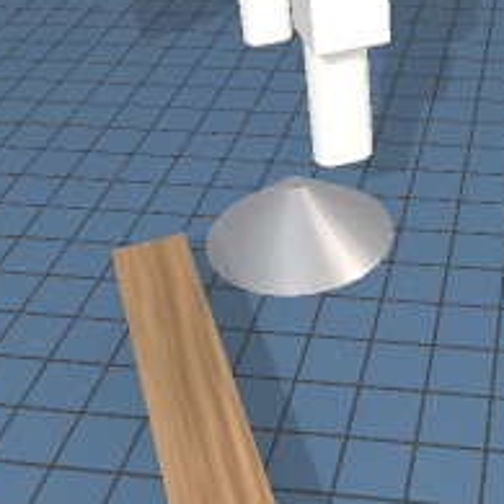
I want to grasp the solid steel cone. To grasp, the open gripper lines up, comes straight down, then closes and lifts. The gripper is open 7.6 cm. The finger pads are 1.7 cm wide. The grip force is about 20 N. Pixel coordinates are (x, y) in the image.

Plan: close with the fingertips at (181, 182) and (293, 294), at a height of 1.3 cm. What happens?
The fingers miss it, and close on air.
